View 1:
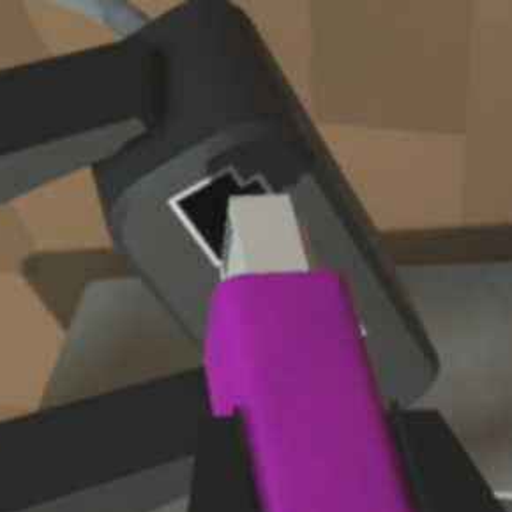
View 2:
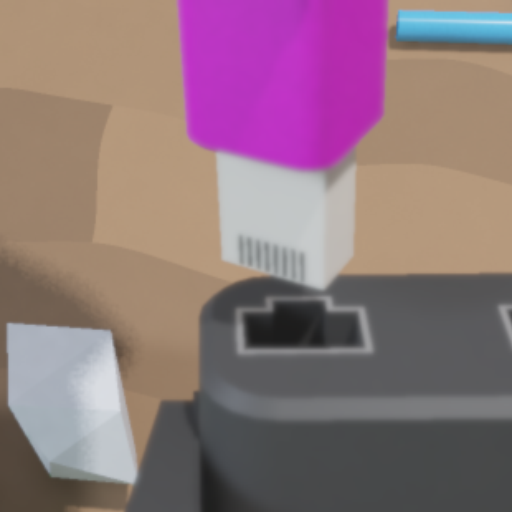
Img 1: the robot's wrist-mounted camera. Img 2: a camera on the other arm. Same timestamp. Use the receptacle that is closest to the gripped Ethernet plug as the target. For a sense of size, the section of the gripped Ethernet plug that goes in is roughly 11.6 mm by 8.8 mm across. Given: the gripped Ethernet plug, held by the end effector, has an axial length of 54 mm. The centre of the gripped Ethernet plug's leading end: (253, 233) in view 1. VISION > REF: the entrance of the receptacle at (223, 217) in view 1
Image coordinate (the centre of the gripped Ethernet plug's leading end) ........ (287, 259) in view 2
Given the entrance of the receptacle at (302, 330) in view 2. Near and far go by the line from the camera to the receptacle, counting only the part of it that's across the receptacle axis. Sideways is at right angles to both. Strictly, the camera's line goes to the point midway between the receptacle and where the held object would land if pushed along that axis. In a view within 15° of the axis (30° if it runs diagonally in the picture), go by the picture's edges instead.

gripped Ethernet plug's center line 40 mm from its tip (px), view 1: (314, 497)
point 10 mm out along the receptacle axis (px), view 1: (243, 270)
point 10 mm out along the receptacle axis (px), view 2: (306, 244)
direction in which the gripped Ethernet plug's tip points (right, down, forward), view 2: [0.07, 0.76, 0.65]
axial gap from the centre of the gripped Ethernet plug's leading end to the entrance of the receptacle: 6.7 mm
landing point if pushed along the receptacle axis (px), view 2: (285, 315)
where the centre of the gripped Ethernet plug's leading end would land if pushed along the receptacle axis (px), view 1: (239, 197)
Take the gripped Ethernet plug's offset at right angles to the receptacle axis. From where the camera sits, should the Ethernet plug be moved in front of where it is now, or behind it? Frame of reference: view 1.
behind
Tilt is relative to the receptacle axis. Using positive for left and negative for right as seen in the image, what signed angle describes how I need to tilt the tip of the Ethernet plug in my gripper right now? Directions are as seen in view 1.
5°
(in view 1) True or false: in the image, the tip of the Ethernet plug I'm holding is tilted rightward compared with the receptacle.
True
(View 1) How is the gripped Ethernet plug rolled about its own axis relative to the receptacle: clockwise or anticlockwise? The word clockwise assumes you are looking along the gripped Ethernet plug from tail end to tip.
clockwise
